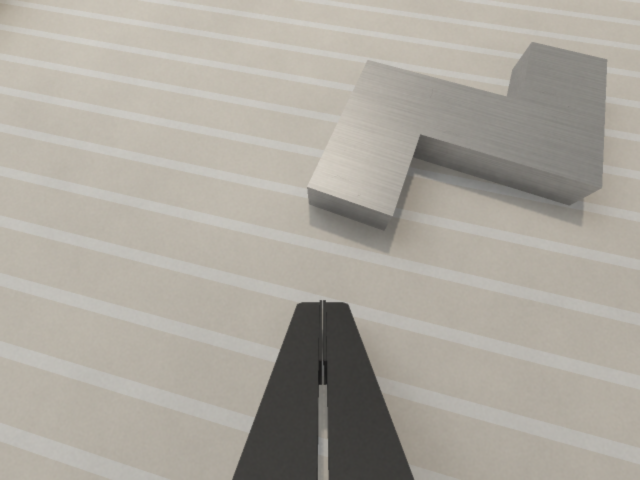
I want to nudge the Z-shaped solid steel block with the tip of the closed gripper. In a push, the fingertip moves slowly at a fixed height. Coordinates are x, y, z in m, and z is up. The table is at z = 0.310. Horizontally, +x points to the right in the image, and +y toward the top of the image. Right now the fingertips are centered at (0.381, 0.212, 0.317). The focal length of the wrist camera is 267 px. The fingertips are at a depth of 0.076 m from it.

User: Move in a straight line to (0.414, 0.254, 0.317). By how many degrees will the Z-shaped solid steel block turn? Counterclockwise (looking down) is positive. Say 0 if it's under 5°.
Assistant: 0
